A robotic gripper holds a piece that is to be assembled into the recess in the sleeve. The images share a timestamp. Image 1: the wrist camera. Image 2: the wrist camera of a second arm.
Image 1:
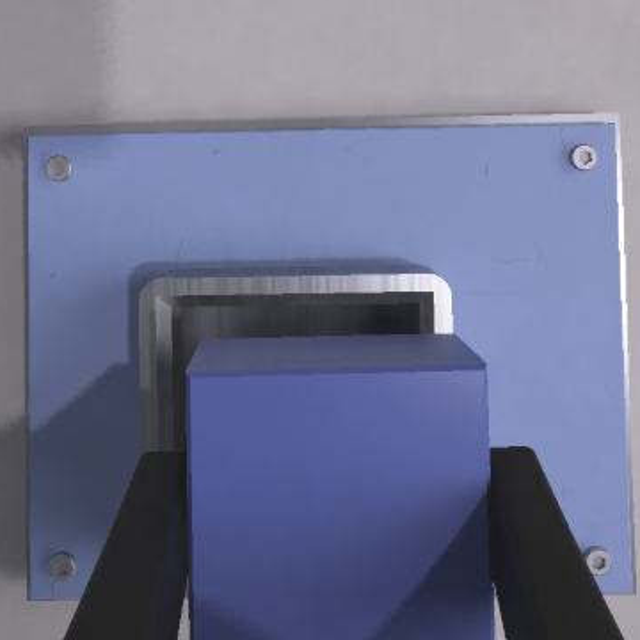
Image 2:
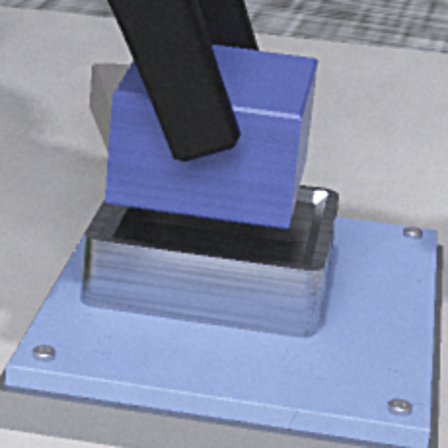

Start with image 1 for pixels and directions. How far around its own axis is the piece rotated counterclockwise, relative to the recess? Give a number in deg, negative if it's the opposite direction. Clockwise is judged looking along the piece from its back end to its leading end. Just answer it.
0

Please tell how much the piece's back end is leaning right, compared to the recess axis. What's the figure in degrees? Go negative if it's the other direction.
3

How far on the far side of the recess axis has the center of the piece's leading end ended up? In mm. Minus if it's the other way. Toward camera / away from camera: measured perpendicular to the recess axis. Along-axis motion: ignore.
1.4

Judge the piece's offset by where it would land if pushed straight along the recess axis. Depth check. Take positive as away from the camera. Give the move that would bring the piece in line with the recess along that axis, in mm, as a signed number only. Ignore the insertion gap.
-1.4
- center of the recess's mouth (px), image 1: [297, 434]
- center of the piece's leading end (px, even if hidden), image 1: [330, 463]
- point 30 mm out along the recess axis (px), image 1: [288, 505]
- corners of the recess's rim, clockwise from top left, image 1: [169, 309], [420, 305], [427, 562], [172, 565]
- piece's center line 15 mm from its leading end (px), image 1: [336, 500]
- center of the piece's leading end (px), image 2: [209, 182]
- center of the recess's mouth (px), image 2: [218, 212]
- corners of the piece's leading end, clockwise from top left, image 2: [141, 141], [302, 163], [285, 229], [108, 204]
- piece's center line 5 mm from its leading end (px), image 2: [211, 159]
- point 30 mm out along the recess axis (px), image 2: [233, 69]
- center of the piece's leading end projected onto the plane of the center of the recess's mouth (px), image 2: [205, 220]
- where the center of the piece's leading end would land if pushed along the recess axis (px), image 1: [330, 446]
